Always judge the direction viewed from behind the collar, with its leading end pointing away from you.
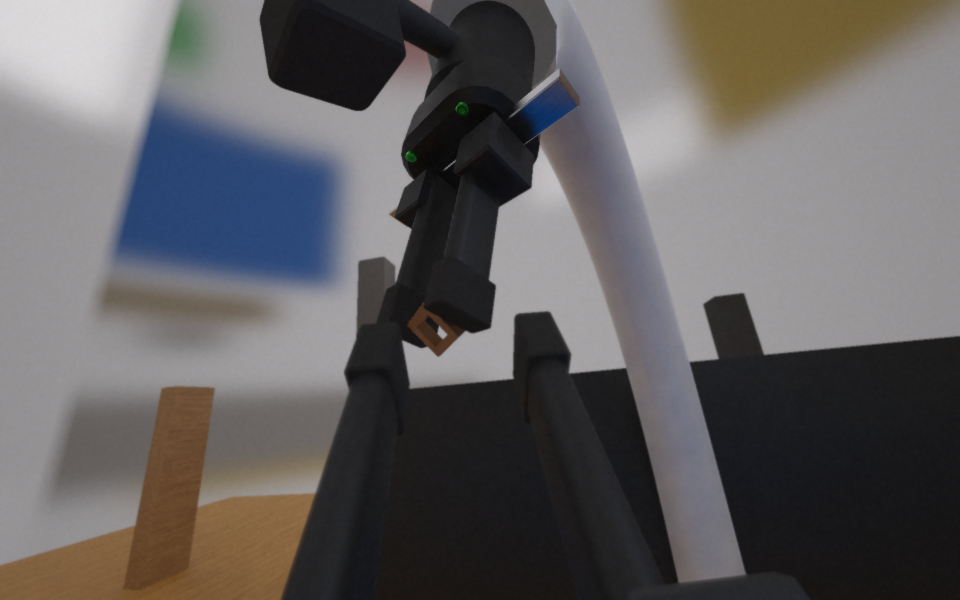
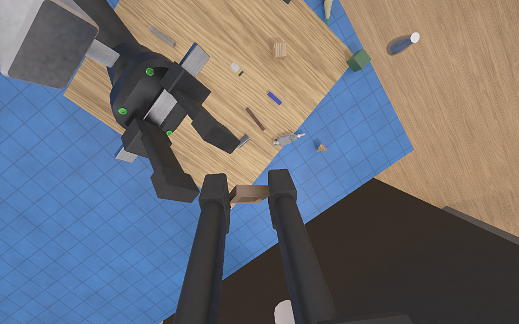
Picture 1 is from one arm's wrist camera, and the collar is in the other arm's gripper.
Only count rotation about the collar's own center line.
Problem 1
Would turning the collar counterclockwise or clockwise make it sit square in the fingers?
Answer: counterclockwise
